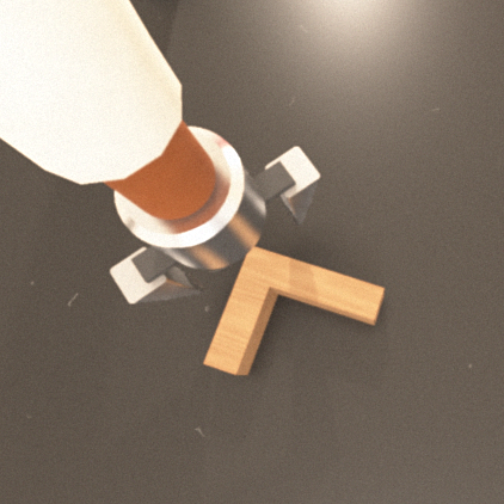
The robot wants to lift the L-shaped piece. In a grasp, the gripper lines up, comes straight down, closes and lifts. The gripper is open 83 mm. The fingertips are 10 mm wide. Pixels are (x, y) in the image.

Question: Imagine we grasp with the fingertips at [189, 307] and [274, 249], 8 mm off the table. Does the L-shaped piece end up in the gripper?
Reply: No
